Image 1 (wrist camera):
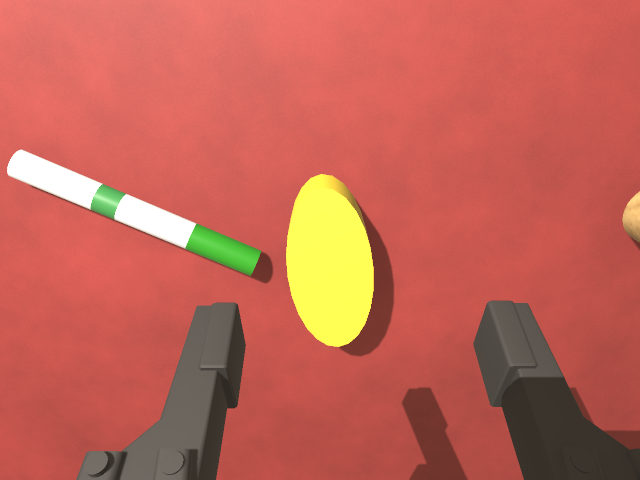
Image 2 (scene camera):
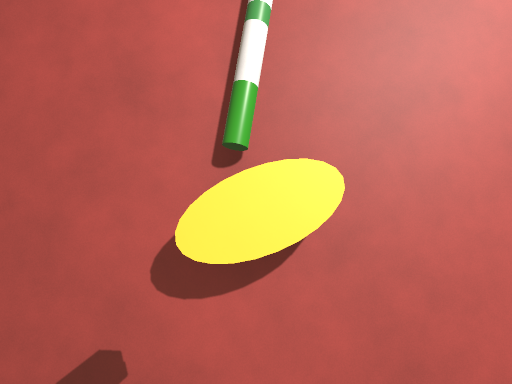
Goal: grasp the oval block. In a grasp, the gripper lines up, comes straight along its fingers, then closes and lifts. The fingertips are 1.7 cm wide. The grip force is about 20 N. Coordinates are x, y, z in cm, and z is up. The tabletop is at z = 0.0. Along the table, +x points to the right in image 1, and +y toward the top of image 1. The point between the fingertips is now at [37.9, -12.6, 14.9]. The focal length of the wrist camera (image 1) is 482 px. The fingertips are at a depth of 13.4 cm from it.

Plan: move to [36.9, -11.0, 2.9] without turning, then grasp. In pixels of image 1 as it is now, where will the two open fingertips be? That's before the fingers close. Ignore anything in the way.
[256, 166] and [389, 165]

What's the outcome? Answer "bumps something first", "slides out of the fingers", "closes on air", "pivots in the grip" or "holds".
closes on air
